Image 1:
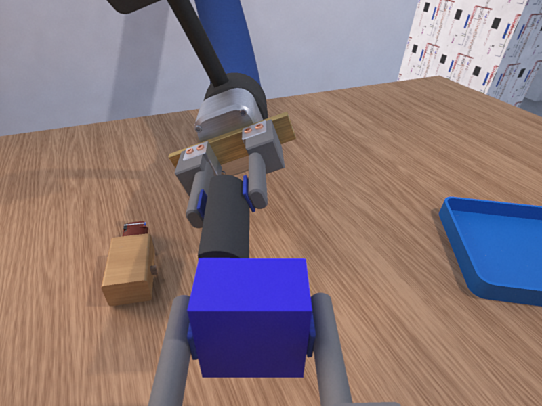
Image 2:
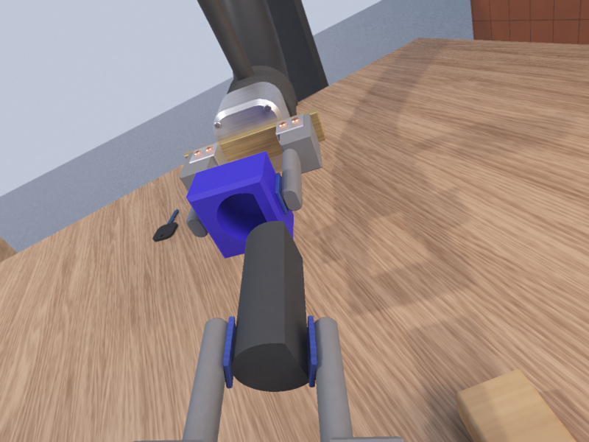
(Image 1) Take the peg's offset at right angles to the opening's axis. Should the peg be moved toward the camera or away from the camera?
toward the camera
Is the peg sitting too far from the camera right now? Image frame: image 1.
Yes
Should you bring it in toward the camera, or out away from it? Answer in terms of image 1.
In toward the camera
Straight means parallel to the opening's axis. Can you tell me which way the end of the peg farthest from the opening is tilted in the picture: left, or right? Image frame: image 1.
Left
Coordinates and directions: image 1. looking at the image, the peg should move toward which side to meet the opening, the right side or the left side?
the right side
